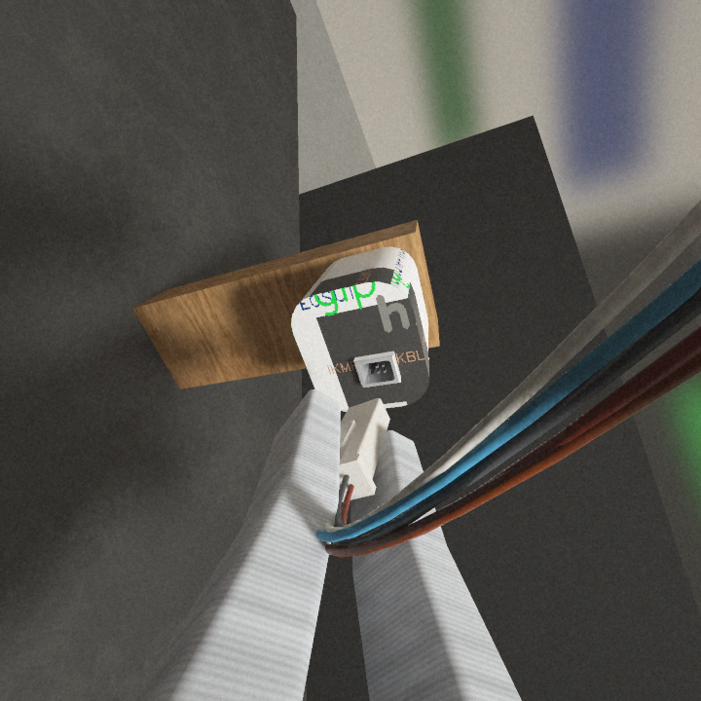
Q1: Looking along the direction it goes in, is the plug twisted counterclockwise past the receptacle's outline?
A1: Yes.
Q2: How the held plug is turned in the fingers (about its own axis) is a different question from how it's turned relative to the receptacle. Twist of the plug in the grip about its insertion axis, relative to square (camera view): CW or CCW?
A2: CW
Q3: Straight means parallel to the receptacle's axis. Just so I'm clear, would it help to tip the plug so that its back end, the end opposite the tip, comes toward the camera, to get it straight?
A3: No
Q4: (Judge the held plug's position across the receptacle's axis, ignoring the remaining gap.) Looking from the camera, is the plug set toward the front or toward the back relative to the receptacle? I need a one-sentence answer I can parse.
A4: It is set toward the front.
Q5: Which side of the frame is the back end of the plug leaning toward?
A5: Left
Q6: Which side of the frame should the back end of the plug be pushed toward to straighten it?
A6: Right
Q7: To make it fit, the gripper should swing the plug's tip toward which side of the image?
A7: Left
